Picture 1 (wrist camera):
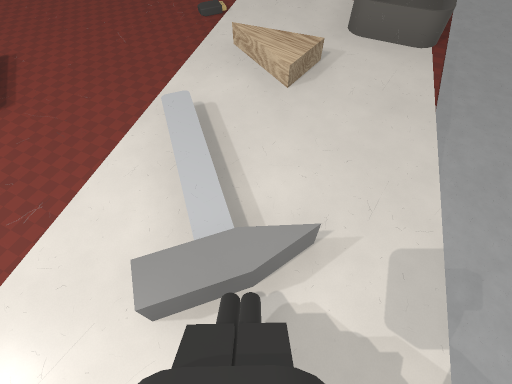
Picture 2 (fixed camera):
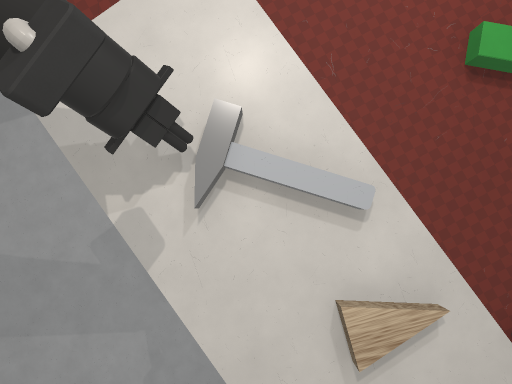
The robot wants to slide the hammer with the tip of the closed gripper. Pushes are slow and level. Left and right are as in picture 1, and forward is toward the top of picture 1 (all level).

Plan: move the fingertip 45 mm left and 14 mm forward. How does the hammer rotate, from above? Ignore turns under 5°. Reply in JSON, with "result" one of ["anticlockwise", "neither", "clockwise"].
{"result": "clockwise"}

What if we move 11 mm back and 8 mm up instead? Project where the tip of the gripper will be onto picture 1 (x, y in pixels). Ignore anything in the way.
(239, 325)

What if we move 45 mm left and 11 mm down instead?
(167, 311)
